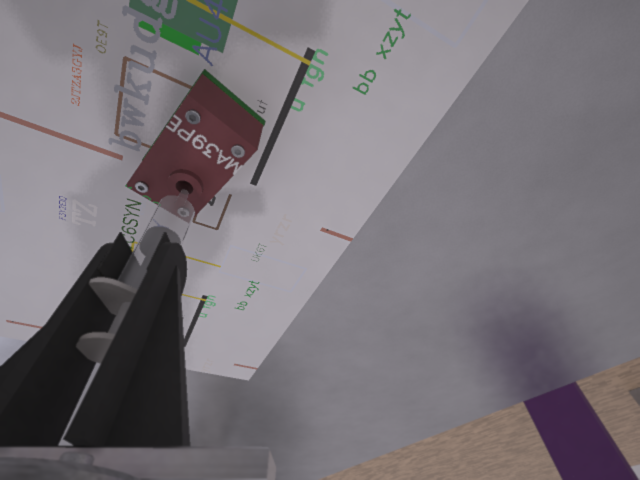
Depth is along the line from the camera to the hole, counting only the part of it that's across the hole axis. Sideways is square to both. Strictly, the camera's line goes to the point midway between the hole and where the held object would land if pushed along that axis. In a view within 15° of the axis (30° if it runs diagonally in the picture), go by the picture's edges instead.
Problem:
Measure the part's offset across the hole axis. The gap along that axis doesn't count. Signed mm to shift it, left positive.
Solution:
1.0 mm
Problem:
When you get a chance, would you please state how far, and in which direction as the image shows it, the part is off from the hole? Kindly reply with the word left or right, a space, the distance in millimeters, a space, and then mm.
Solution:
right 1.0 mm
